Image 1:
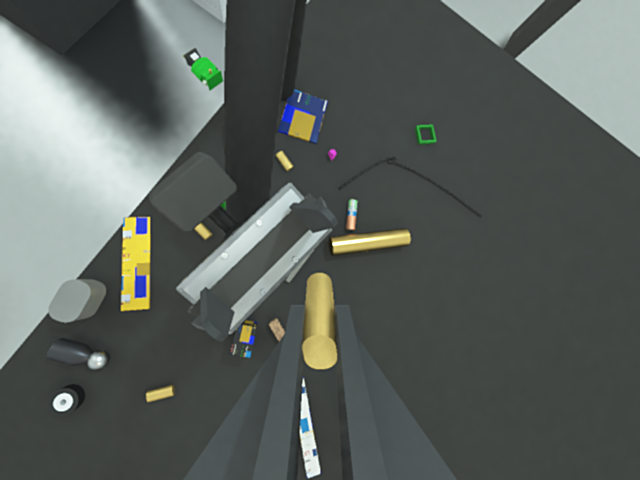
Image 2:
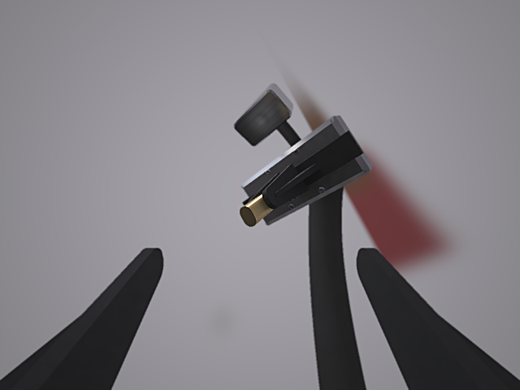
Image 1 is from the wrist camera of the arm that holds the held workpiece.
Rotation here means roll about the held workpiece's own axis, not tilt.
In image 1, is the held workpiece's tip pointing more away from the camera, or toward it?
away
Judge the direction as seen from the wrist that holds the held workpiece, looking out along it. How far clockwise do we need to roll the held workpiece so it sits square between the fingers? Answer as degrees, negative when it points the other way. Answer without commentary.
+7
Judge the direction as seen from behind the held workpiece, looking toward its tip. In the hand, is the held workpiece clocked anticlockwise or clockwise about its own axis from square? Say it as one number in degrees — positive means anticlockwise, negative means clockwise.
+7
